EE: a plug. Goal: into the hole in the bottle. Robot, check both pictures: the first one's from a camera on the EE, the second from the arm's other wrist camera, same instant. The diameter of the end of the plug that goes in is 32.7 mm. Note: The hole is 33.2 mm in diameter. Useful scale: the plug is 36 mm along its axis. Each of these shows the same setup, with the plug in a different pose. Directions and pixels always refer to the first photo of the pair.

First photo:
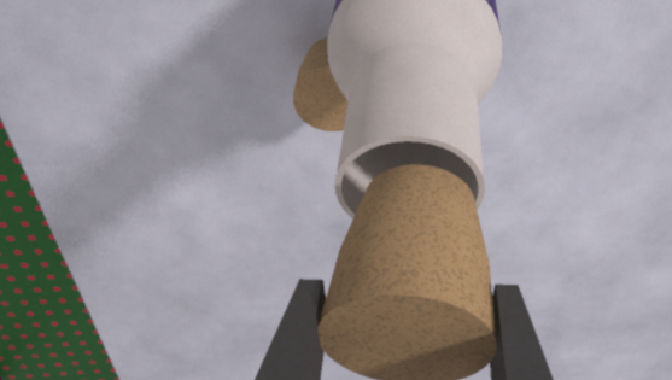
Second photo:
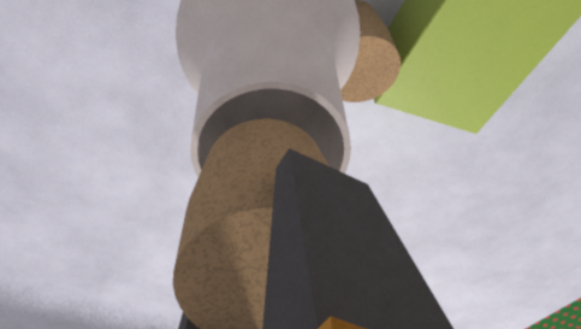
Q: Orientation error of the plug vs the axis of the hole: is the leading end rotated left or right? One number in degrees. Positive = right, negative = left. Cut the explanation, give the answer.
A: 3

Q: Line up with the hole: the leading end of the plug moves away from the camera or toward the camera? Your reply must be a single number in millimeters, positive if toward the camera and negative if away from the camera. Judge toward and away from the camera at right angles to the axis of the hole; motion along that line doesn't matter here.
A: 0.3

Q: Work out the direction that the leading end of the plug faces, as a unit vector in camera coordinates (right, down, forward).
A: [0.06, -0.69, 0.73]

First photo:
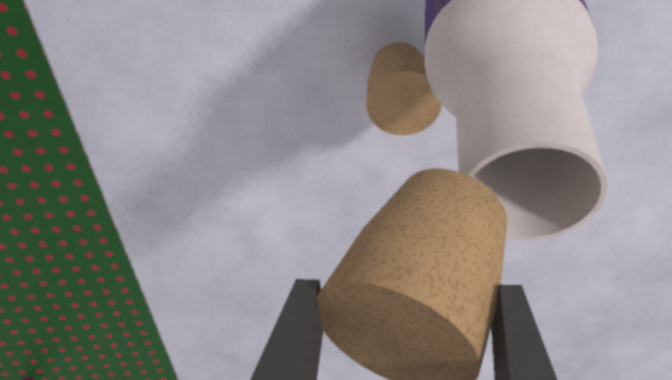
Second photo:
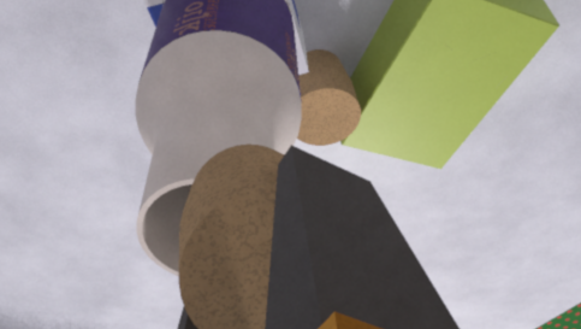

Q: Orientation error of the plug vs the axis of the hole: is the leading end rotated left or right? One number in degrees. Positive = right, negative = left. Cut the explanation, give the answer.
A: 20

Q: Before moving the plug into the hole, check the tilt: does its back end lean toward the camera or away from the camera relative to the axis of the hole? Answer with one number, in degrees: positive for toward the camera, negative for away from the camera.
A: 5

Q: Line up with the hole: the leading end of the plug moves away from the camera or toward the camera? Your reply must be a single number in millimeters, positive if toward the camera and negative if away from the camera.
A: -5.2

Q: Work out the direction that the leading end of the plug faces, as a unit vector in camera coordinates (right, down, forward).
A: [0.35, -0.63, 0.70]

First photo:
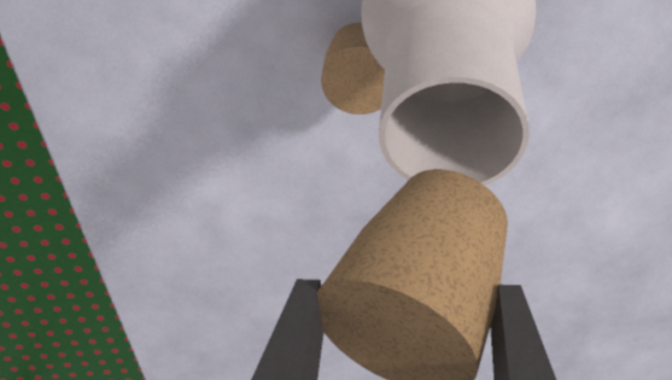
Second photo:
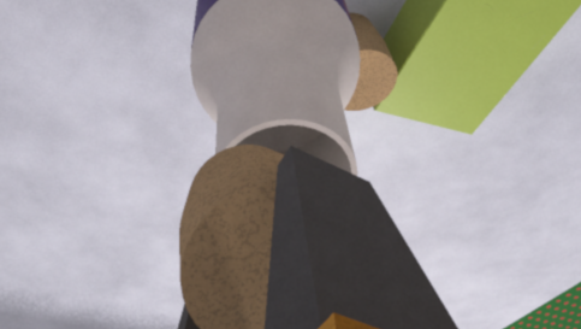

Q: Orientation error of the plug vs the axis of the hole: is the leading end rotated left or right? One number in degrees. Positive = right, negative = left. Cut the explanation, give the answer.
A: 21

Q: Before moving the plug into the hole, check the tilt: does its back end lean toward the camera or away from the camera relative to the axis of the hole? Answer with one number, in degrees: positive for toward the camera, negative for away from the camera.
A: 2

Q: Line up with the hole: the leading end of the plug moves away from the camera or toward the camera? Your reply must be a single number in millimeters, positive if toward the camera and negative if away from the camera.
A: 11.3

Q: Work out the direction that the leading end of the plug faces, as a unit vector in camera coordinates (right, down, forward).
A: [0.36, -0.62, 0.70]

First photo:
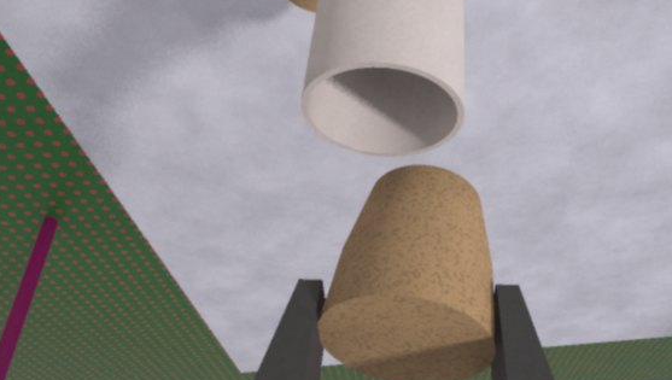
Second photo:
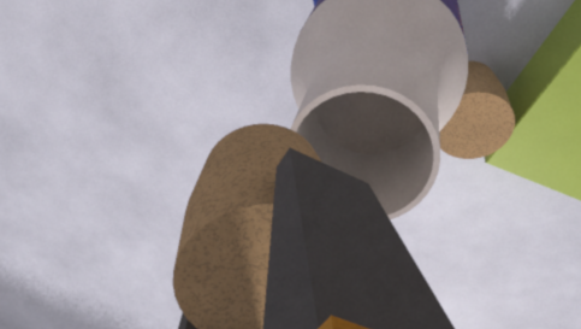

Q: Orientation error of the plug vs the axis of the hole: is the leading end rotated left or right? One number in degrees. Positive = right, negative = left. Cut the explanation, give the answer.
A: 6

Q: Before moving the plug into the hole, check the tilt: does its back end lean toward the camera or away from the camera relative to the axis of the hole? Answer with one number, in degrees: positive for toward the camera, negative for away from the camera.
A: 14

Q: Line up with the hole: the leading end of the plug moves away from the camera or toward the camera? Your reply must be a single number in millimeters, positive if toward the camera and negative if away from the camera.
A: 17.9

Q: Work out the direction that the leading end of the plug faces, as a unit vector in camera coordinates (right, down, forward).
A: [0.11, -0.69, 0.72]
